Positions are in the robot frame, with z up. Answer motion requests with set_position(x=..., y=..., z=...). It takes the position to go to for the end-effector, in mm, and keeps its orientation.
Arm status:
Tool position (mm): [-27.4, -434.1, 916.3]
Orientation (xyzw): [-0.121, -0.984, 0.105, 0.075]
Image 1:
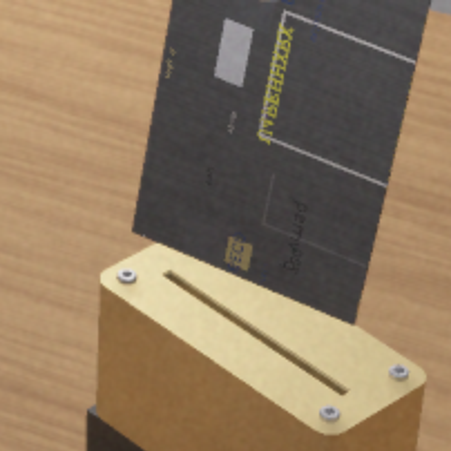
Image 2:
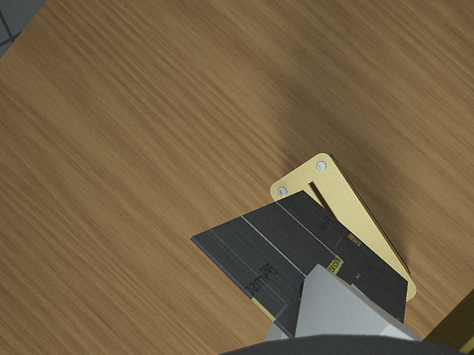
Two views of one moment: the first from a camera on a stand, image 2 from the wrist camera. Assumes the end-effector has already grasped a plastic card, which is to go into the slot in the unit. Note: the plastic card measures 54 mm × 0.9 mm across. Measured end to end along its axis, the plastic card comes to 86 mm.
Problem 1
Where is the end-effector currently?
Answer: [-27.4, -434.1, 916.3]
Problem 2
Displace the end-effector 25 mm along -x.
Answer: set_position(x=-52.4, y=-434.1, z=916.3)
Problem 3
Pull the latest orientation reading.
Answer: [-0.121, -0.984, 0.105, 0.075]
